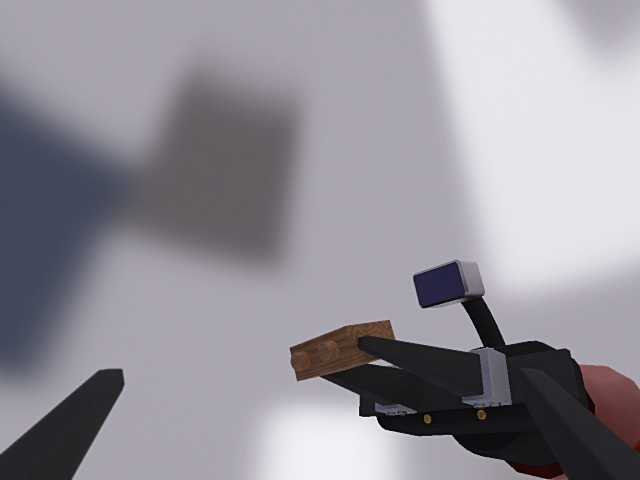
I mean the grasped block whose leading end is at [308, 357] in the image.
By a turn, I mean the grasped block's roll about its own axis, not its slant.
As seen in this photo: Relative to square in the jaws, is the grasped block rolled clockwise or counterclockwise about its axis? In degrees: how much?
4 deg counterclockwise
